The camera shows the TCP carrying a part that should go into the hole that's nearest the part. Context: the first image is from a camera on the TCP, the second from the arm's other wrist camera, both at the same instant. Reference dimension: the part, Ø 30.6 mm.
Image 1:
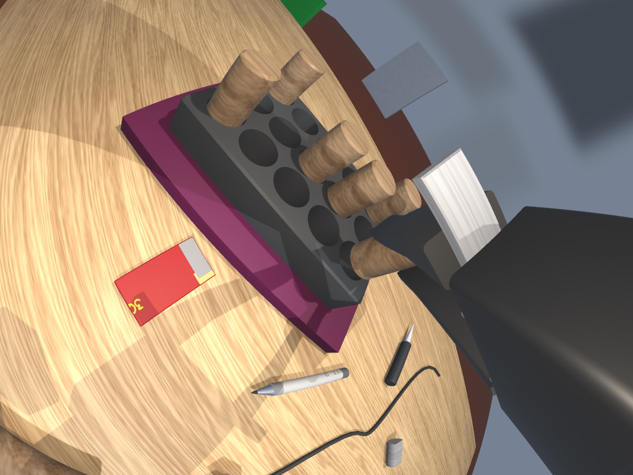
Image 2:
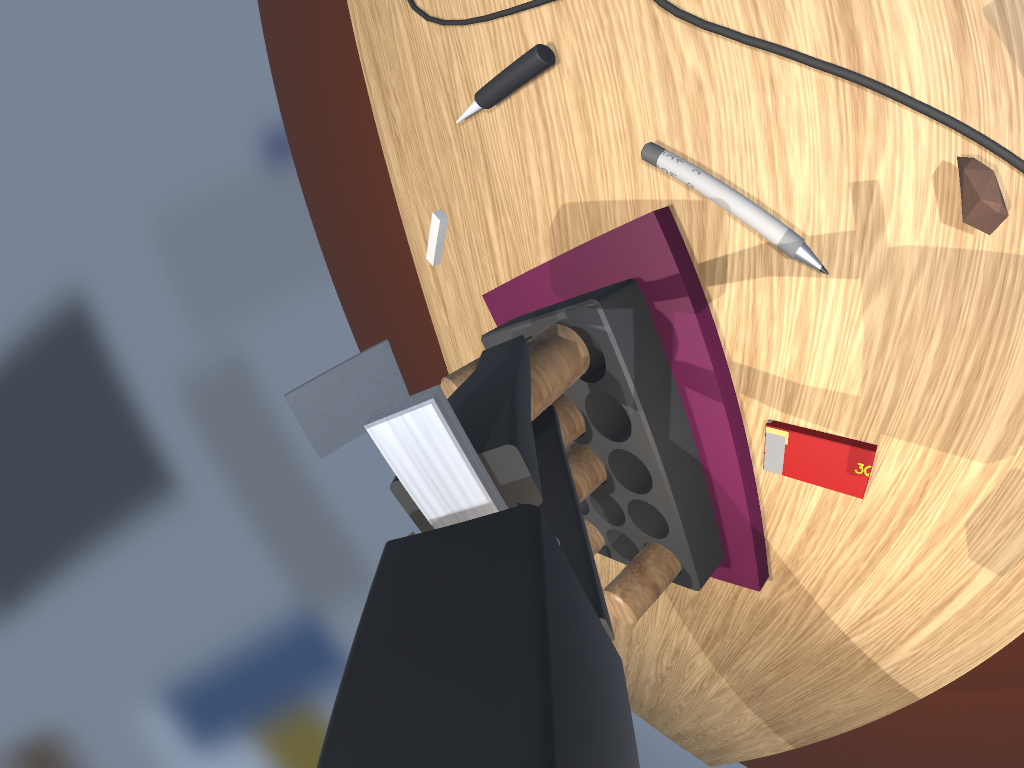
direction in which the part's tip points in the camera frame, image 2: [0.67, -0.54, 0.52]
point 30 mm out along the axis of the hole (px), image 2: (539, 382)
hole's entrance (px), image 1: (353, 260)
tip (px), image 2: (566, 348)
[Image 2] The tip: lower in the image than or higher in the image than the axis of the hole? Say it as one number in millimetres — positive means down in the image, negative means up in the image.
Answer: -6.7
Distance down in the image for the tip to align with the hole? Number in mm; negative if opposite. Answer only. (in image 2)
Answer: +6.7
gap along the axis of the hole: 4.1 mm
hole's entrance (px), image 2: (581, 355)
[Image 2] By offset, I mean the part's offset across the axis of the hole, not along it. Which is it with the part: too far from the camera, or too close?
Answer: Too far from the camera, 1.9 mm.
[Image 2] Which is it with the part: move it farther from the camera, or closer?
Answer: Move it closer to the camera, 1.9 mm.
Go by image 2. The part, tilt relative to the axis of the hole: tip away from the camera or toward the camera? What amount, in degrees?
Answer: away, 4 degrees
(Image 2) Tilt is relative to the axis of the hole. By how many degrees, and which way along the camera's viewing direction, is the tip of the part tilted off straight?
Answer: 4° away from the camera
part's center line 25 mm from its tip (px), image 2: (536, 374)
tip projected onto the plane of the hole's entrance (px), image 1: (358, 262)
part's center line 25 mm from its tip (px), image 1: (386, 252)
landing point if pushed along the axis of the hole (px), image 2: (572, 345)
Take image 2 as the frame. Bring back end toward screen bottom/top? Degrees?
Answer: Toward screen top, 6°
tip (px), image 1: (362, 261)
